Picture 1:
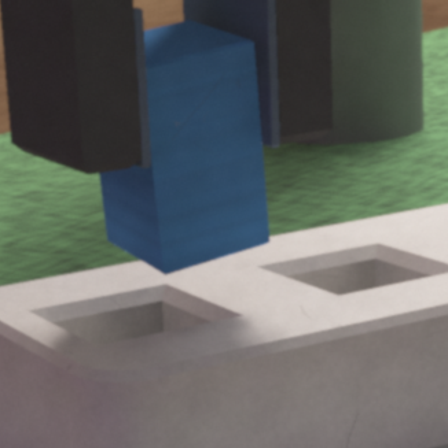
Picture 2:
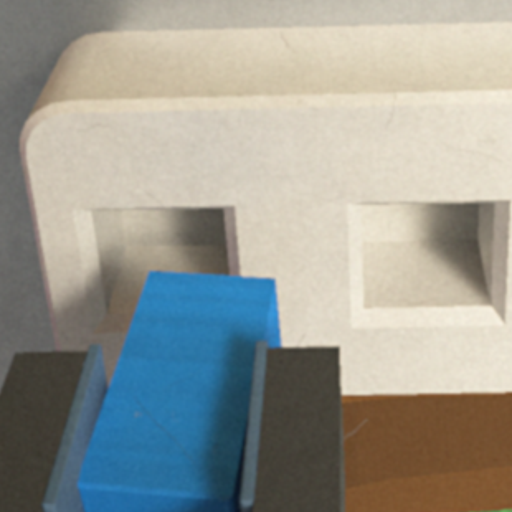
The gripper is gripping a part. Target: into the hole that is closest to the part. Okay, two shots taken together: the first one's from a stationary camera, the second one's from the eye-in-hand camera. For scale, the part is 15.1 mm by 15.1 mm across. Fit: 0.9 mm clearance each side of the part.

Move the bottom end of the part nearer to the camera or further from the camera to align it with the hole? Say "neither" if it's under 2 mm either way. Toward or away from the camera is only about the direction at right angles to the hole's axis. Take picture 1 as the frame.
nearer
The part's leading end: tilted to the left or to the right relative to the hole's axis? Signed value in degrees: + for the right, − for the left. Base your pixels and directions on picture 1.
3
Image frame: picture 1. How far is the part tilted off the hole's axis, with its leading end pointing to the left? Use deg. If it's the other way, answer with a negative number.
-3
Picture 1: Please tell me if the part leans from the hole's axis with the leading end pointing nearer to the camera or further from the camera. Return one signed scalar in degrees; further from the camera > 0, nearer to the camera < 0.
8
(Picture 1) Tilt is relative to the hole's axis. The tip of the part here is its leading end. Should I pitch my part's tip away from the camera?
No.
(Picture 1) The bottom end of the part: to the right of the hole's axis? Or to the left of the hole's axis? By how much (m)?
right, 0.0074 m
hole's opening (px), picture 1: (133, 312)
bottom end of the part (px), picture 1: (187, 243)
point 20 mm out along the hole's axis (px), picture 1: (122, 155)
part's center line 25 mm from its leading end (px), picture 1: (167, 49)
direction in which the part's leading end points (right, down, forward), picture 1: [0.11, 0.90, 0.43]
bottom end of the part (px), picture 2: (218, 316)
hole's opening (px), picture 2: (161, 271)
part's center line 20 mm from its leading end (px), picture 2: (177, 479)
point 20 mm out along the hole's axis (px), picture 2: (130, 402)
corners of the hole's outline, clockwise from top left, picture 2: (88, 219), (222, 216), (231, 320), (104, 323)
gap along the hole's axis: 0.0077 m
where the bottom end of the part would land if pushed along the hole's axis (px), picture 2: (225, 271)
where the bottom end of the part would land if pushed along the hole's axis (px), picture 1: (191, 301)
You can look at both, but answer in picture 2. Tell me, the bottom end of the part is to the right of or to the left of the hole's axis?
right
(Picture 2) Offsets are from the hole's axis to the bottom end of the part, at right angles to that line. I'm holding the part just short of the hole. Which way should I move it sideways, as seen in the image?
Left.
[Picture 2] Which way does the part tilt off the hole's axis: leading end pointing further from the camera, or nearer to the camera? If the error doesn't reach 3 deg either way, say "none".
nearer
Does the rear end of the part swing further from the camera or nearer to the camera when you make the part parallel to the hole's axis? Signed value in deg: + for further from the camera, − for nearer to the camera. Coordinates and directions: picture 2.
-7
